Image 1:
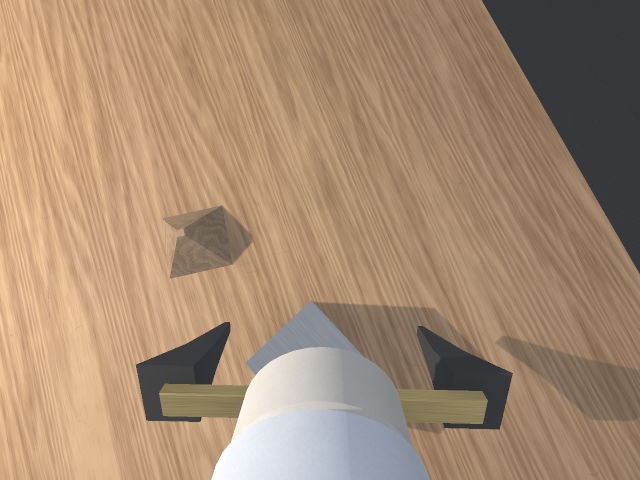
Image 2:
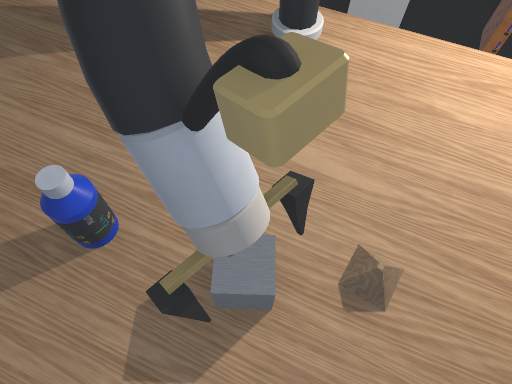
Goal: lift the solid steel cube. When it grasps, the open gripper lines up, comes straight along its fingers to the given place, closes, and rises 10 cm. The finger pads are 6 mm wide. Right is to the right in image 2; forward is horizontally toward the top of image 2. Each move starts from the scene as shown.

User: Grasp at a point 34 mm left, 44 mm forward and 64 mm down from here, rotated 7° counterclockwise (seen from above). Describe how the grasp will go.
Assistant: It slips out as the fingers close.

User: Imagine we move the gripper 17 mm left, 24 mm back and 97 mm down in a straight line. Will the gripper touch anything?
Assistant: Yes
